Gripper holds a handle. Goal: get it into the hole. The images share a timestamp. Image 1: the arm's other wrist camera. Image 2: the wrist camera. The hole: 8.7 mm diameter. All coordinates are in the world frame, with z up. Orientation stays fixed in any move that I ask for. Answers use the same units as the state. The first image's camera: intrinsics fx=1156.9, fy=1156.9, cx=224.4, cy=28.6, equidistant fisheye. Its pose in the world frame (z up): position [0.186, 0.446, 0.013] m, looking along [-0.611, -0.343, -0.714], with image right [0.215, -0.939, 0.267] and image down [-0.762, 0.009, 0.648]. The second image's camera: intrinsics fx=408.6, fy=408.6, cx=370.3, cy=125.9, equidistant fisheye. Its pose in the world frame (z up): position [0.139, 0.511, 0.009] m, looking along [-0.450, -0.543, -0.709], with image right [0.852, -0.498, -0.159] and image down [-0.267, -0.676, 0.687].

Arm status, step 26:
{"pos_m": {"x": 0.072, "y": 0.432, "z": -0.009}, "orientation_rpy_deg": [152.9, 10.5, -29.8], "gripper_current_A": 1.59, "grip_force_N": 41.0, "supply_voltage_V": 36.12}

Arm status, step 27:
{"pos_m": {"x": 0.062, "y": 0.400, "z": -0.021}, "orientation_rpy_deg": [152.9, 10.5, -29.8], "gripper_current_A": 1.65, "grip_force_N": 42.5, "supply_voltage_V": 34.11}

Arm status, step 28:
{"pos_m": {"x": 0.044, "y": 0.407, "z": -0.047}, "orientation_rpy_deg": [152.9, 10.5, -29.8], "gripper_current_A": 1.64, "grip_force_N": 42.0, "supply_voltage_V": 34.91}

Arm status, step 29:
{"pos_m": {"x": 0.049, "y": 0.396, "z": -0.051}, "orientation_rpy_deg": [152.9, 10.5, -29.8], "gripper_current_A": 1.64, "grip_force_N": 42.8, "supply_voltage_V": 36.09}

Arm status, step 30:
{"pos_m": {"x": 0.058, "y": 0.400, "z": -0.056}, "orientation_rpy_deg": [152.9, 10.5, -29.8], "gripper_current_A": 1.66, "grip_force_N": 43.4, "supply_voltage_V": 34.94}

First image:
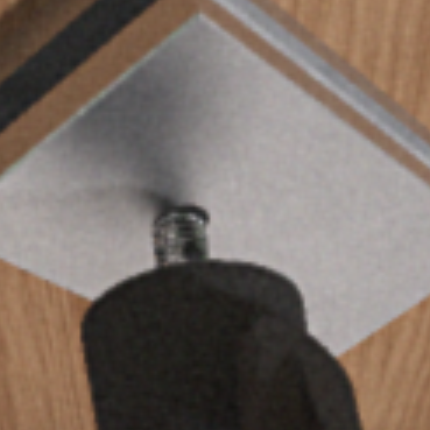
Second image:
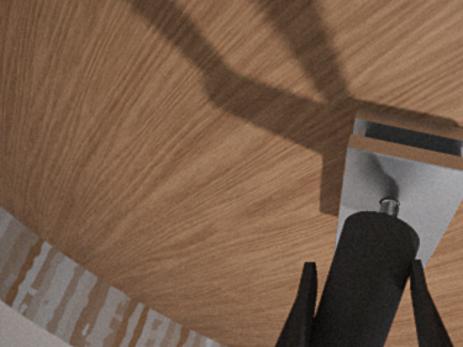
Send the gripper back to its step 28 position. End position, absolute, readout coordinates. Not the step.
{"x": 0.044, "y": 0.407, "z": -0.047}
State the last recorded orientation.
[152.9, 10.5, -29.8]
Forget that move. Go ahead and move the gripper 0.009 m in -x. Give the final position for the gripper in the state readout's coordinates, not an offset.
{"x": 0.049, "y": 0.400, "z": -0.056}
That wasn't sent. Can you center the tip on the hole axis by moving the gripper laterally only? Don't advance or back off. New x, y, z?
{"x": 0.056, "y": 0.399, "z": -0.056}
